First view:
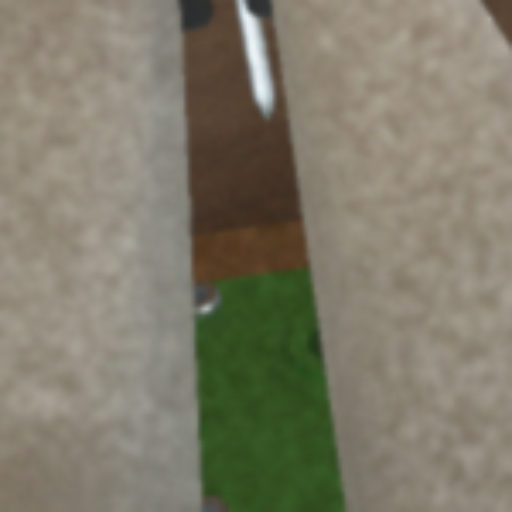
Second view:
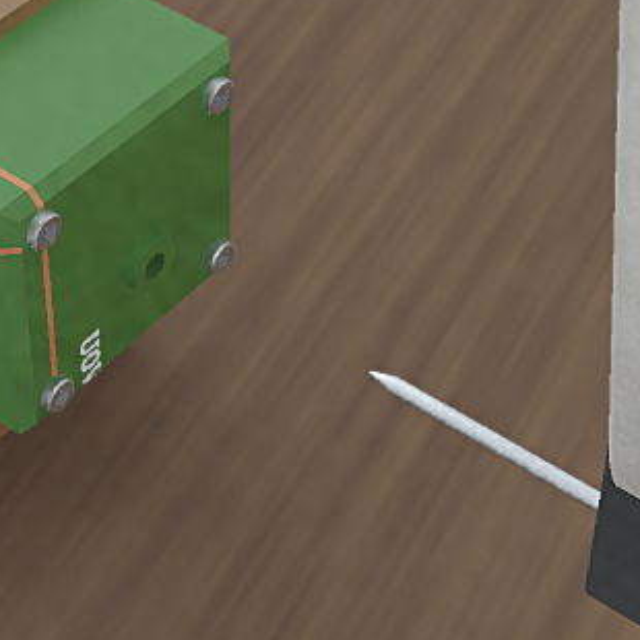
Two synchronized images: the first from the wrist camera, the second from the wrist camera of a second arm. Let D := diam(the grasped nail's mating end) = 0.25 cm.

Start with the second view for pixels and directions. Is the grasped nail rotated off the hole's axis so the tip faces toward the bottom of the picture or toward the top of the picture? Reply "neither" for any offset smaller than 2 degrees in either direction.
neither
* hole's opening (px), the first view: (323, 342)
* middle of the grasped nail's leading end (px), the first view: (268, 118)
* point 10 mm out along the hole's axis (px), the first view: (312, 282)
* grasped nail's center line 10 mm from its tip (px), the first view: (255, 47)
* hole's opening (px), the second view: (154, 266)
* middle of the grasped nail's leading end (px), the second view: (371, 372)
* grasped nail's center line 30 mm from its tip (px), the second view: (559, 480)
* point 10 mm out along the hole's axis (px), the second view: (209, 297)
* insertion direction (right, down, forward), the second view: [-0.79, -0.42, 0.44]
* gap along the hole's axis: 37 mm
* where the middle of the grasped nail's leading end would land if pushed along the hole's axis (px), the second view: (162, 253)
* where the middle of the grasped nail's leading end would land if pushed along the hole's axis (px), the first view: (311, 352)
